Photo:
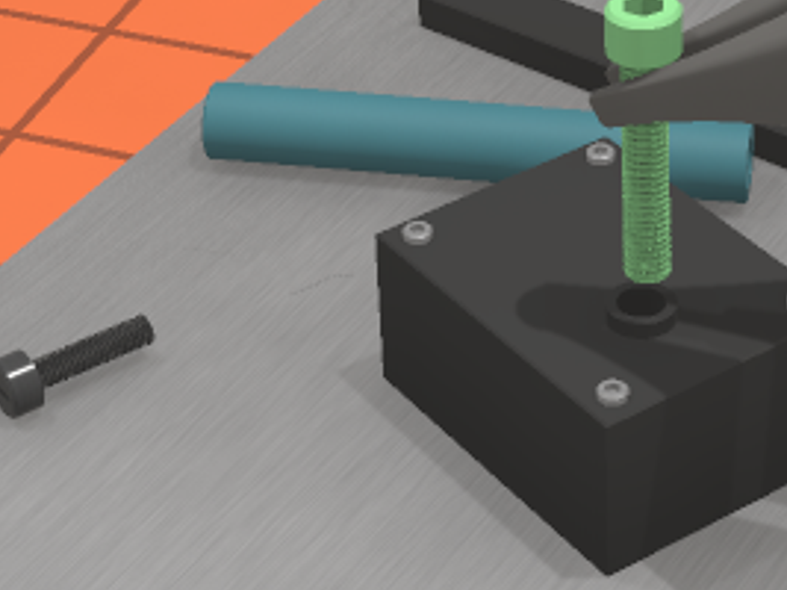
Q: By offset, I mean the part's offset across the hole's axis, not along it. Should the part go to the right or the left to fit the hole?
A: It should go to the left.

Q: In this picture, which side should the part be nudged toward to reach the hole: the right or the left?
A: It should be nudged toward the left.

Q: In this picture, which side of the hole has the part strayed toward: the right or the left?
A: It has strayed toward the right.
